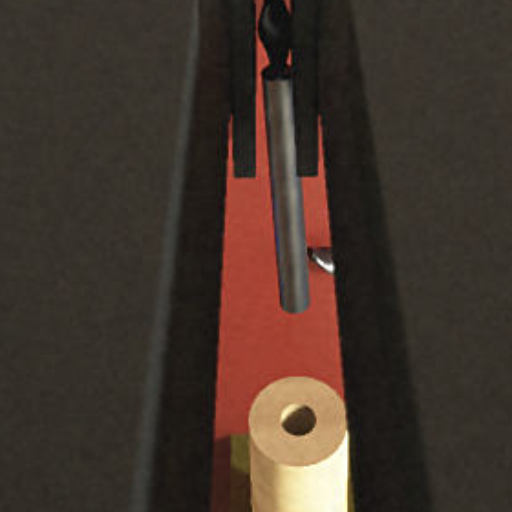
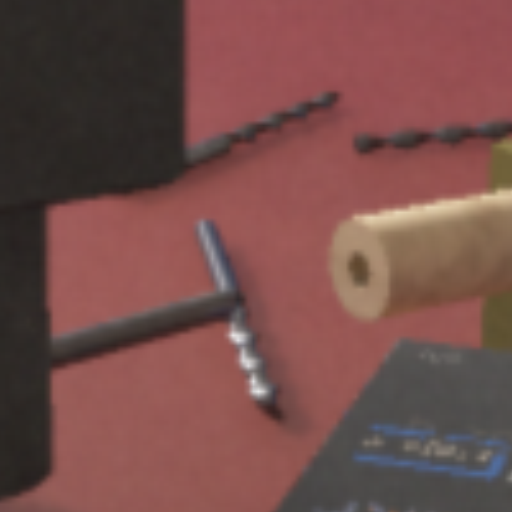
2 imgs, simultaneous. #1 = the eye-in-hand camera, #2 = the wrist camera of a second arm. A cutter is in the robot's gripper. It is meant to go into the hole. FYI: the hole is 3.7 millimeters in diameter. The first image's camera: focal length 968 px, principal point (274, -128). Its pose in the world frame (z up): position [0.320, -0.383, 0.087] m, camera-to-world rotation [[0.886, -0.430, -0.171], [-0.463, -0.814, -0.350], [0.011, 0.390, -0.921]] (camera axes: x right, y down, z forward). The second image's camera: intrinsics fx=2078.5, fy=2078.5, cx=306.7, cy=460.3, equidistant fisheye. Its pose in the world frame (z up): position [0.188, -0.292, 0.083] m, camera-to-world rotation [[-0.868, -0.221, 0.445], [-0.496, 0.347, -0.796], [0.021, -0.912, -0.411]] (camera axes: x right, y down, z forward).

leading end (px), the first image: (295, 304)
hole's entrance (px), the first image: (298, 419)
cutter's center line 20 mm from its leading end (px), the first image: (282, 133)
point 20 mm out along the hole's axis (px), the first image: (297, 274)
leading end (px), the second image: (228, 303)
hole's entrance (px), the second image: (359, 270)
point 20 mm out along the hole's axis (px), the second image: (187, 304)
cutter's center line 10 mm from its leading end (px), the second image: (140, 328)
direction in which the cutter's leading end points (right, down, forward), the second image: [0.80, -0.27, 0.53]
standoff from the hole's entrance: 15 mm
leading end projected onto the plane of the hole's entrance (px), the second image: (360, 276)
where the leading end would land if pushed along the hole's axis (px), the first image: (296, 414)
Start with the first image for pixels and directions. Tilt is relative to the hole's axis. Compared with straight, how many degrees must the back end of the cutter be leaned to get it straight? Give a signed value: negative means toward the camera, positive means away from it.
-3°
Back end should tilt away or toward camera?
toward
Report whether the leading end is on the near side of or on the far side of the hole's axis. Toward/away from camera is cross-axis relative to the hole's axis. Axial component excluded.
far side
